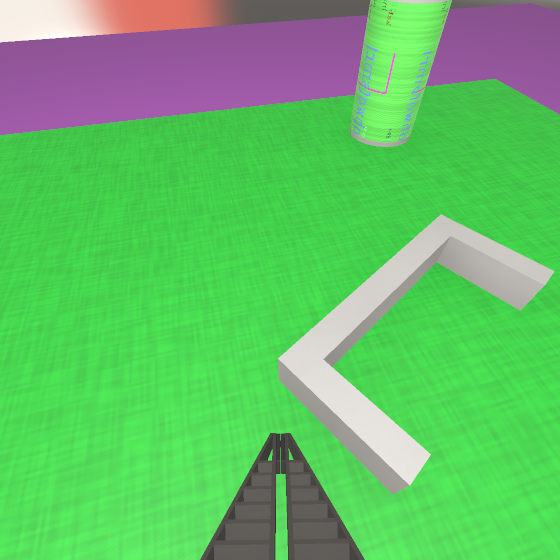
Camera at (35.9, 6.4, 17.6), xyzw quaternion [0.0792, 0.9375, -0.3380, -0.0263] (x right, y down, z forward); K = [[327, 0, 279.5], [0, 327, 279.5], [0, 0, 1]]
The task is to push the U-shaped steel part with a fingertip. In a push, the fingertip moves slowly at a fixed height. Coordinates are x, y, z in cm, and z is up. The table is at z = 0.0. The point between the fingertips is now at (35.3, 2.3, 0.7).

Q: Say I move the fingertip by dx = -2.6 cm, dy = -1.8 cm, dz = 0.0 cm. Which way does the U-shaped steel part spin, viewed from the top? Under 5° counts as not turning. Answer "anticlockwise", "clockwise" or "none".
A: none

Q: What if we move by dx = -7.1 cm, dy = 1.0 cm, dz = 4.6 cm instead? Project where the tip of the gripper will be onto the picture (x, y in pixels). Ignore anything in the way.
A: (472, 399)

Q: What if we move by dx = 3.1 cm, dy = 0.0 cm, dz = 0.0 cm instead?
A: (214, 451)
